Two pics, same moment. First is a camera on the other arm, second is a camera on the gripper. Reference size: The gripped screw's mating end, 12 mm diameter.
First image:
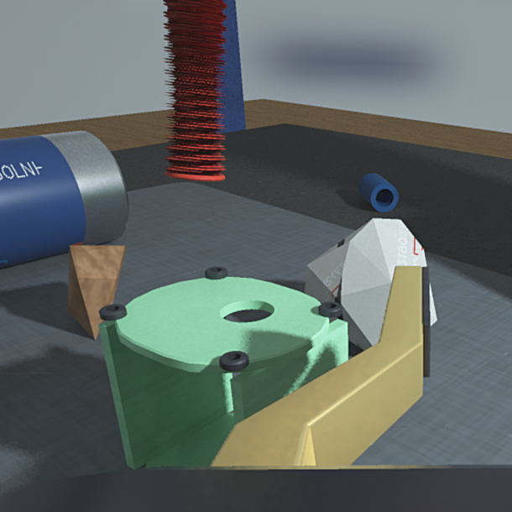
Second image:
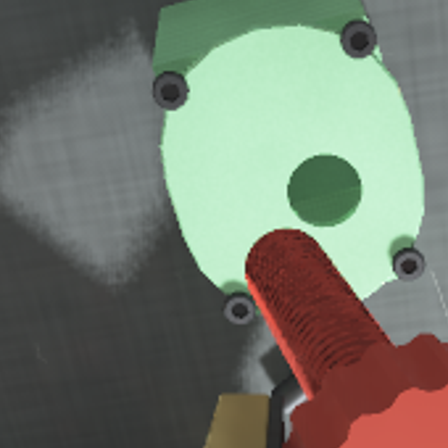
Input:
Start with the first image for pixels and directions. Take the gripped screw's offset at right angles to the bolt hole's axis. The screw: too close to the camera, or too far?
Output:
Too close
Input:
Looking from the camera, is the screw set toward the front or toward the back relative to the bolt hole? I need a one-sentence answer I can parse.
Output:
It is set toward the front.
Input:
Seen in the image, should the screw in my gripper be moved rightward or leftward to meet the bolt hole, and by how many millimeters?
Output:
Rightward, 7.9 mm
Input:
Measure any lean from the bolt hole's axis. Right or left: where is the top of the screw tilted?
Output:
right
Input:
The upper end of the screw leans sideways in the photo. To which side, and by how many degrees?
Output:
Right, 6°
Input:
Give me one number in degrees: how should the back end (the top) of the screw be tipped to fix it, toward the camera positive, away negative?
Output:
+8°
